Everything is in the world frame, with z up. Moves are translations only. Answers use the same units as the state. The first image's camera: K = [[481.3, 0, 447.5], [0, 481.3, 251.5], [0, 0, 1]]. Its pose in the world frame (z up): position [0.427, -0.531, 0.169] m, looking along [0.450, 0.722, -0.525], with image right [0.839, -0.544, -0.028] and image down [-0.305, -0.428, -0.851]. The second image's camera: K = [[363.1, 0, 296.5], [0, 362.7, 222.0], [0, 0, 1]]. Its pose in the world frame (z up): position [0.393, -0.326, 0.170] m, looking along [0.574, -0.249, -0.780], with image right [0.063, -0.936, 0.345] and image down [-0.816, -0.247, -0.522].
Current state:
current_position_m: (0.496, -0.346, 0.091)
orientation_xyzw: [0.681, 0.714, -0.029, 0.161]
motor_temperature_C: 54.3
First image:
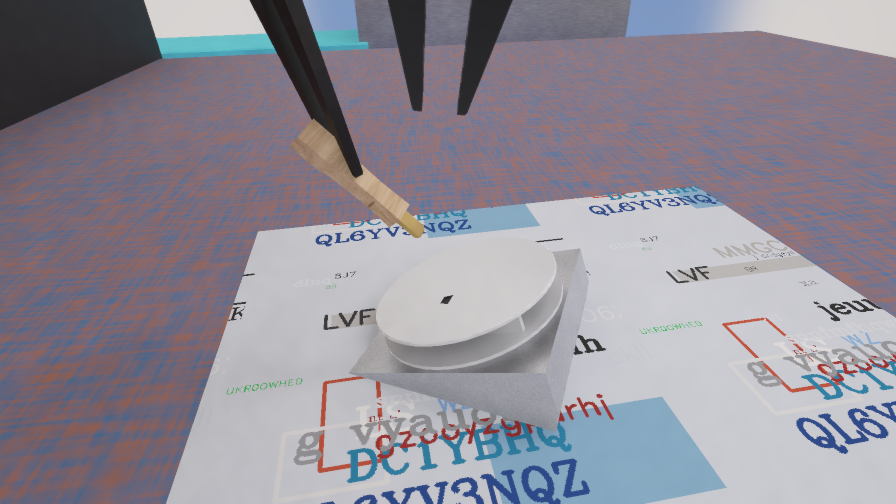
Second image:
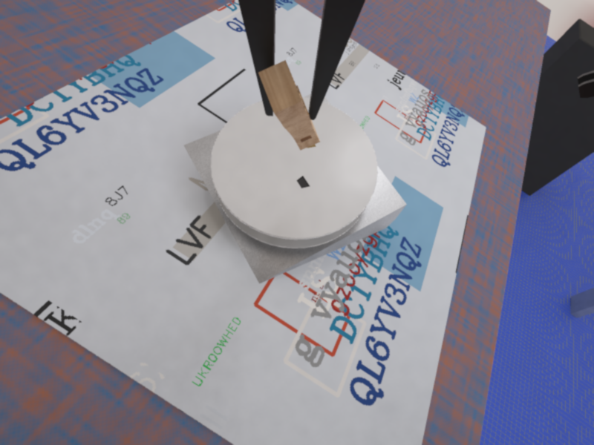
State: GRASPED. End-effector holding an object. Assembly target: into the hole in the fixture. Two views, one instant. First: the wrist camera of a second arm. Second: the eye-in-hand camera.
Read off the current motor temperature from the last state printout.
54.3 C

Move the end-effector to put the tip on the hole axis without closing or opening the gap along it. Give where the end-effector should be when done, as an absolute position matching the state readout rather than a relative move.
(0.496, -0.346, 0.091)

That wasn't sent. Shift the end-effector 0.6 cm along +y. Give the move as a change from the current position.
(0.000, 0.006, 0.000)
